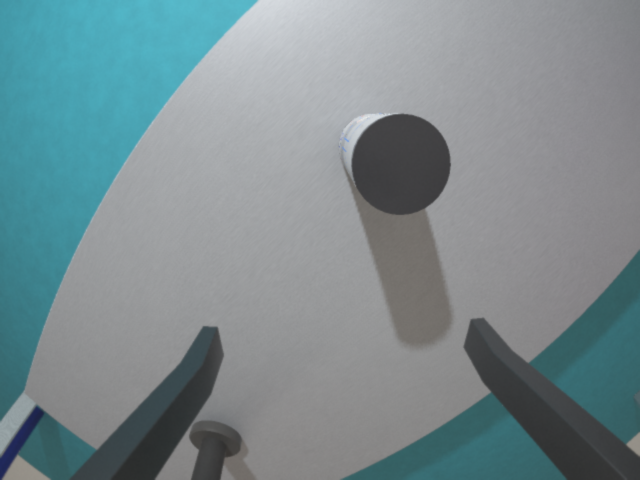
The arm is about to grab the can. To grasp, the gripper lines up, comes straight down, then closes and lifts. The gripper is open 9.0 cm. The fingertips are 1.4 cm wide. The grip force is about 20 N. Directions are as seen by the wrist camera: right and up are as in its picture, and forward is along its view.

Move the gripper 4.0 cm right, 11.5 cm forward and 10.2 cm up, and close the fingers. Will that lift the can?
Yes.

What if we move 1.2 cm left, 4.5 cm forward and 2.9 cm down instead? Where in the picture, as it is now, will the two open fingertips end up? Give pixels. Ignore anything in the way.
[227, 368] and [404, 365]

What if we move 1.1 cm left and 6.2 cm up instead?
[191, 168] and [442, 164]

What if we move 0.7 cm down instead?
[222, 359] and [465, 351]

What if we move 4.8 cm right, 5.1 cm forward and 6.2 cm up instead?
[345, 188] and [504, 191]
